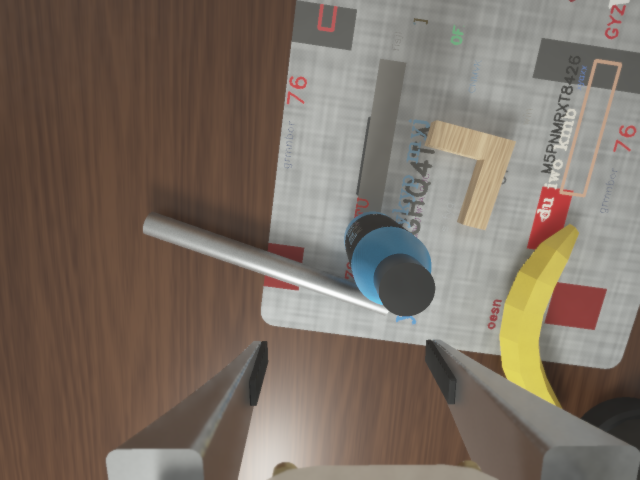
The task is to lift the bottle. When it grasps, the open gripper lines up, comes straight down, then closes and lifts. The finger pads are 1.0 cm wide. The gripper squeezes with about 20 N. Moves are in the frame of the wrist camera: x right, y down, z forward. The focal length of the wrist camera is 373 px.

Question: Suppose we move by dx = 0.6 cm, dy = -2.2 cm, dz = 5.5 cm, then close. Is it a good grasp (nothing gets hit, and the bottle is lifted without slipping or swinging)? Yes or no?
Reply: No

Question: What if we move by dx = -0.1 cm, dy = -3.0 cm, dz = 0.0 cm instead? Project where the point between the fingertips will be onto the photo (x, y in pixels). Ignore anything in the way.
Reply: [344, 277]

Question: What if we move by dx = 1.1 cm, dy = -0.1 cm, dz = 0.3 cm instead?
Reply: [372, 345]

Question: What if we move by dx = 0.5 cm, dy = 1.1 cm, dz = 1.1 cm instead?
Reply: [355, 368]

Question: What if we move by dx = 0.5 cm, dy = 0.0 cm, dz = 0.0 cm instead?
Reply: [357, 350]

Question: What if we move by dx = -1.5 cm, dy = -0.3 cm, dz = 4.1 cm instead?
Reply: [311, 321]

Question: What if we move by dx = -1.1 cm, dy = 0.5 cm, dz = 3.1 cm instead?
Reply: [318, 342]

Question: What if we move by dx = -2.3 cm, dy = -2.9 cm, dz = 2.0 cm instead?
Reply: [293, 275]

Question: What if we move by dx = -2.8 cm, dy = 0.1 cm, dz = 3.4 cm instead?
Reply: [285, 333]
